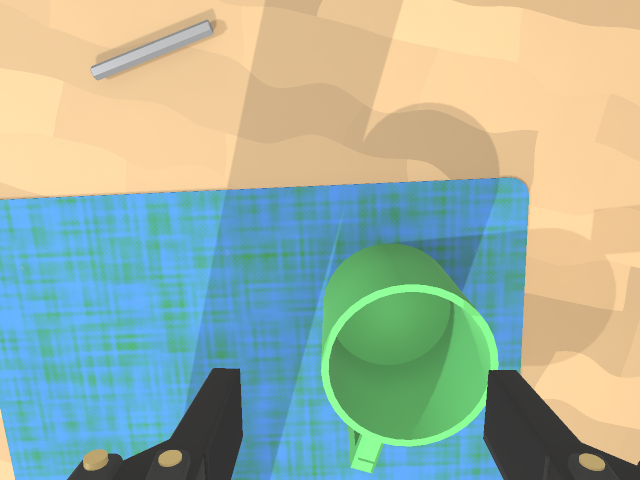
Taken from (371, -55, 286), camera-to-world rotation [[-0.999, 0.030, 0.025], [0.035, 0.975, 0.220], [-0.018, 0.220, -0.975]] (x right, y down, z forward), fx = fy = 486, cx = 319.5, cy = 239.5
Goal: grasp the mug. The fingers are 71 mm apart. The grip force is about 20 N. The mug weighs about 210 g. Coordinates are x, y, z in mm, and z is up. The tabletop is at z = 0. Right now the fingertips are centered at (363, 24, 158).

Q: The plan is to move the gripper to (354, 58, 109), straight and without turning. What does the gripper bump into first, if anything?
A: Nothing

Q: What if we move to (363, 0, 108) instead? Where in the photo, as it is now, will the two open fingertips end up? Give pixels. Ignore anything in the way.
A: (260, 274) and (446, 274)

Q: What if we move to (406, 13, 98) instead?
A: (163, 302) and (335, 303)

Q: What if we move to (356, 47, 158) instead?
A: (270, 471) and (506, 473)

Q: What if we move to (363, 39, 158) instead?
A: (245, 447) and (483, 450)

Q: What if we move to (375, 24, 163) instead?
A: (198, 413) and (449, 415)

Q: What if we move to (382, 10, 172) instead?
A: (156, 388) and (431, 389)
